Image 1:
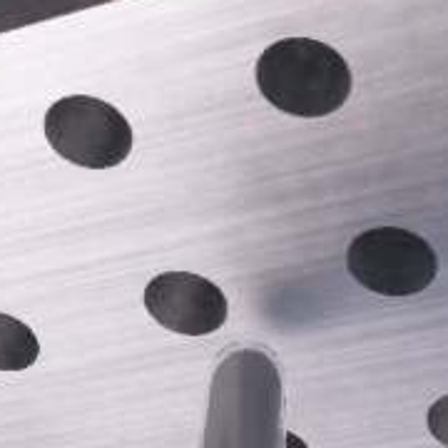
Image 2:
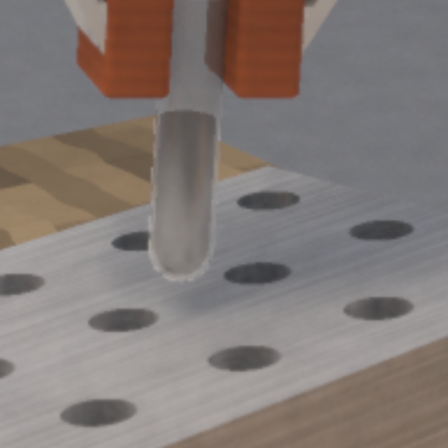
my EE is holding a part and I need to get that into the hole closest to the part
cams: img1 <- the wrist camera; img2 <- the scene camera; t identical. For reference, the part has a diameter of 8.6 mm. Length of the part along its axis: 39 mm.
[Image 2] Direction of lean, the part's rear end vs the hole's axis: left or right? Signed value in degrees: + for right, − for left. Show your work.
Leading end at (179, 279)
30 mm back along its center line: (191, 60)
If it were straight, that would be at (162, 62)
The difference has a component of 28.3 px right
At about 7.74 px/mm, that's 28.3 / 7.74 = 3.7 mm
Its rear end leans asin(3.7 / 30) = 7° that way, so its leading end points left
So: 7
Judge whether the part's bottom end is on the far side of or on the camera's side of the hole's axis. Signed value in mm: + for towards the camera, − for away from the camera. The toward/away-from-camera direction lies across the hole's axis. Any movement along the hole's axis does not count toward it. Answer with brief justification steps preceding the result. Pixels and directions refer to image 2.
Image 2: leading end at (179, 279), hole at (123, 320)
Image 1: leading end at (249, 351), hole at (185, 303)
Let g be the gap along the axis, d the offset away from image 2's camera, and s the offset to the right in image 2
s ≈ 7.8 mm
In image 2 it looks 4.8 mm out along the axis: 0.94 g + 0.33 d = 4.8
In image 1 it looks 2.5 mm out along the axis: 0.74 g - 0.67 d + 0.01 s = 2.5
Solving: g = 4.6 mm, d = 1.5 mm
So: -1.5
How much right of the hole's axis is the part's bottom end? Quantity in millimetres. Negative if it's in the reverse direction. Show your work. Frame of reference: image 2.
Leading end at (179, 279), hole at (123, 320)
Gap along the axis ≈ 4.6 mm
Pushed straight in, it lands at (182, 311)
Its miss has a component of 59.3 px right
Scale that way ≈ 7.57 px/mm
Offset = 59.3 / 7.57 = 7.8 mm
So: 7.8
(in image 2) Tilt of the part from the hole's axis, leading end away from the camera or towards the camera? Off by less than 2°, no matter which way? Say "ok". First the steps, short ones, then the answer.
Leading end at (179, 279)
30 mm back along its center line: (191, 60)
If it were straight, that would be at (162, 62)
The difference has a component of 1.0 px away from the camera
At about 1.93 px/mm, that's 1.0 / 1.93 = 0.5 mm
Its rear end leans asin(0.5 / 30) = 1° that way, so its leading end points towards the camera
So: ok
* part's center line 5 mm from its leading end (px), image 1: (245, 391)
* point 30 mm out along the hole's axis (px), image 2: (105, 102)
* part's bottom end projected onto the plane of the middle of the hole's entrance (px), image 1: (257, 317)
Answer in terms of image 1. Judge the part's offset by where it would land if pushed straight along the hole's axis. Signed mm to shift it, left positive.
7.9 mm
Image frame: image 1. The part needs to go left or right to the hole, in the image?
Left
